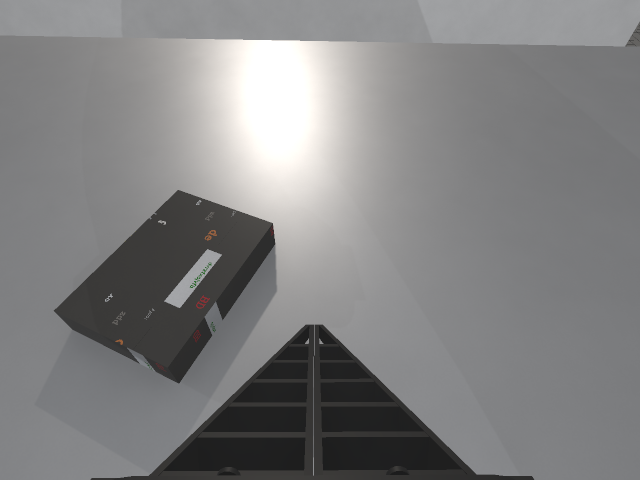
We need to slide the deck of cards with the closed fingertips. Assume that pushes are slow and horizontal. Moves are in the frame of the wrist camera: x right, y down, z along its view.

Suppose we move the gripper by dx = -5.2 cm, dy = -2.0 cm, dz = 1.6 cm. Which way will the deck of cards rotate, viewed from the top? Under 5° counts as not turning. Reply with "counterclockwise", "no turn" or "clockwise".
no turn

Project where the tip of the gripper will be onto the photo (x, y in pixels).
(207, 281)

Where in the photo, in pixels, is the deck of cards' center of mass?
(178, 273)

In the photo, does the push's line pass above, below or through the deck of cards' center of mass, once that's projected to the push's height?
Through it

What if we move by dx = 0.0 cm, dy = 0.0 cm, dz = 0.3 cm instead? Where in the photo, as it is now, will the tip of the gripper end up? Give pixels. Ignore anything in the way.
(314, 329)

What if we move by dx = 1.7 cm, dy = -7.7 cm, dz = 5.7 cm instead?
(344, 175)
